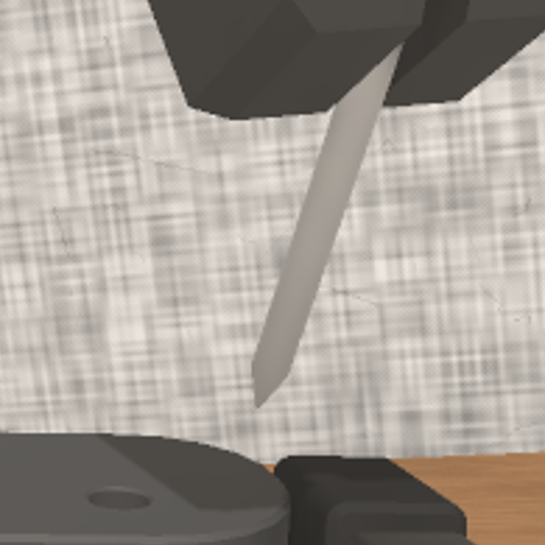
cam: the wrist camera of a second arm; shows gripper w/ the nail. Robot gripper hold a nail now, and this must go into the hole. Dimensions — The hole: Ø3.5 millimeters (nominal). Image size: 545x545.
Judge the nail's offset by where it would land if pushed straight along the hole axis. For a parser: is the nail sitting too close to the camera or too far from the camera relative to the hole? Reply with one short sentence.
It is too far from the camera.
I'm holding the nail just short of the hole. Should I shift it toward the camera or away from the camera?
I should shift it toward the camera.
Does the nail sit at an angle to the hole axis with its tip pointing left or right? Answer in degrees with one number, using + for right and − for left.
-8.5
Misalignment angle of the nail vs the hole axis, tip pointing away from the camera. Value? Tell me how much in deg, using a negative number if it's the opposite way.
30.9
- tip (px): [257, 406]
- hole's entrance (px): [119, 497]
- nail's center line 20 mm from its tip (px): [346, 139]
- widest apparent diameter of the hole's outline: 63 px
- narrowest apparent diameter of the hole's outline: 21 px
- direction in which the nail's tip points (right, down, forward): [-0.05, 0.64, 0.77]
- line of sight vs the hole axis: 70.7 deg
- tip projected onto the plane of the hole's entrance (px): [251, 483]
